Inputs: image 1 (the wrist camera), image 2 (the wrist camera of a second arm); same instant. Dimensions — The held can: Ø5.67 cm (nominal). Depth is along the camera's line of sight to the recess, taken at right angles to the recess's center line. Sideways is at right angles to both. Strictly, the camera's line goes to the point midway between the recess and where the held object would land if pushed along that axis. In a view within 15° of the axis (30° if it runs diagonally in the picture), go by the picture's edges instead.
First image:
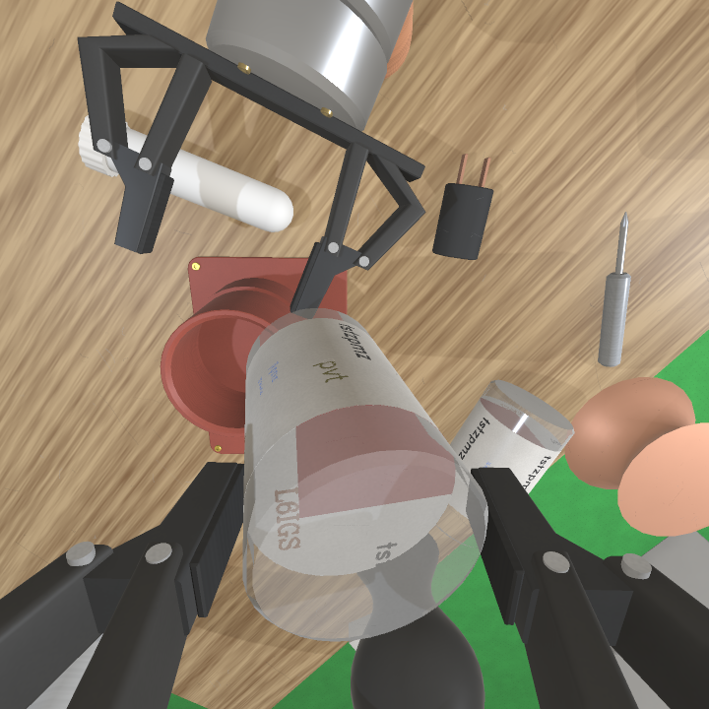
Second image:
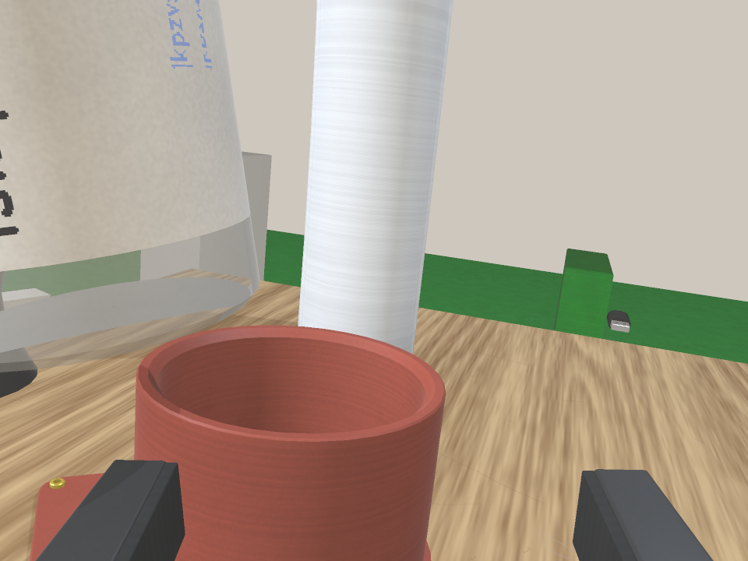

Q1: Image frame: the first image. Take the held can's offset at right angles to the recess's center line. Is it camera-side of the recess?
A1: Yes.
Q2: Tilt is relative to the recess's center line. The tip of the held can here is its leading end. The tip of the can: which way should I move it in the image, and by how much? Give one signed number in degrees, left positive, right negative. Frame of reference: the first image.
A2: -12°
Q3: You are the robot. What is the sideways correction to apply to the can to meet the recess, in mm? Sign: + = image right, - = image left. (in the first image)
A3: -32.8 mm
